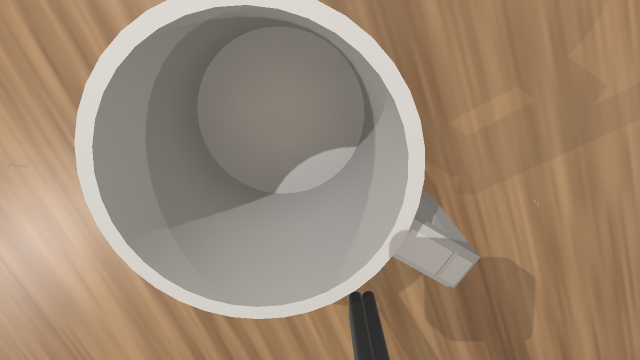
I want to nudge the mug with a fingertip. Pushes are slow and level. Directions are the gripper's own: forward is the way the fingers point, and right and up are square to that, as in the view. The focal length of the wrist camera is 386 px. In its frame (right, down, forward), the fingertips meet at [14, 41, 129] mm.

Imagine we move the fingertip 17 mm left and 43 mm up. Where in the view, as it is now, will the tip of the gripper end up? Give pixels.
[305, 182]

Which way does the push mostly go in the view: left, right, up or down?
up

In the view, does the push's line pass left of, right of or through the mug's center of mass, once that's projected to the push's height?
Through it

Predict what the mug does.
It slides along with almost no turn.
